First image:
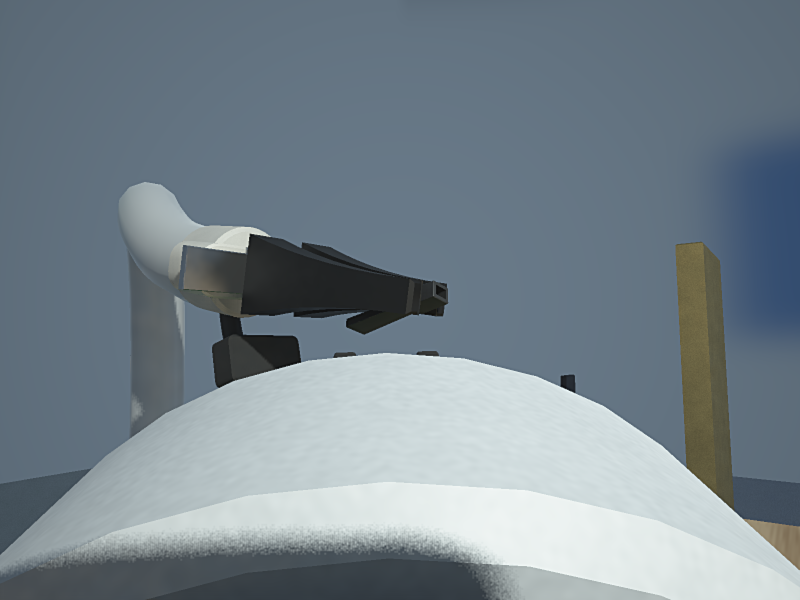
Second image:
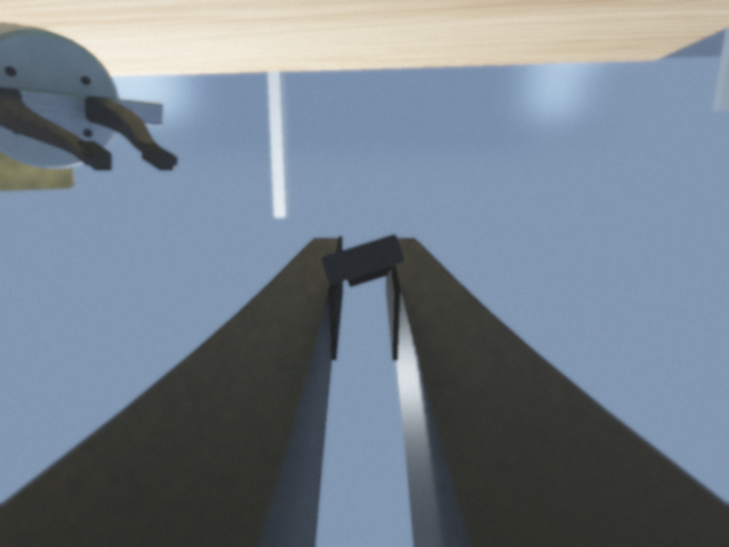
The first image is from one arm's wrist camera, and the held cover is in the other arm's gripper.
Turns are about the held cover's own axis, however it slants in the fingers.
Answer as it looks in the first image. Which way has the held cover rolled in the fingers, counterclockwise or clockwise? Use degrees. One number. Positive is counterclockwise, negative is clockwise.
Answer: -18
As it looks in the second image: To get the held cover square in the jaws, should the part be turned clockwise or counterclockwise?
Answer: Clockwise
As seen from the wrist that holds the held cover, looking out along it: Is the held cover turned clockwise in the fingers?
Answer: No
